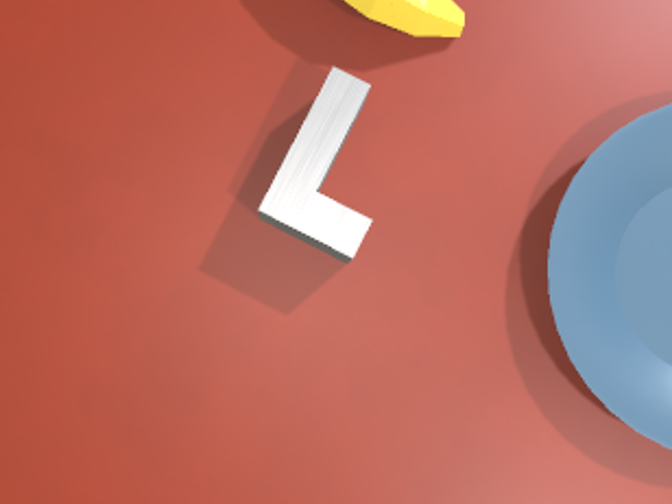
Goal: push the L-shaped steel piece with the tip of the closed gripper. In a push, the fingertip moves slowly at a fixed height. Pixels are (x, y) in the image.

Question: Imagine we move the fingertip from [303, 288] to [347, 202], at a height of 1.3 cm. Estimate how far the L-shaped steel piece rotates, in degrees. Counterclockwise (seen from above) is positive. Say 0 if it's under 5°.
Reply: 27

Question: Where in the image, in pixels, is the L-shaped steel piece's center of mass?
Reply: [318, 175]

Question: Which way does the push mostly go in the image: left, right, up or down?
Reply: up
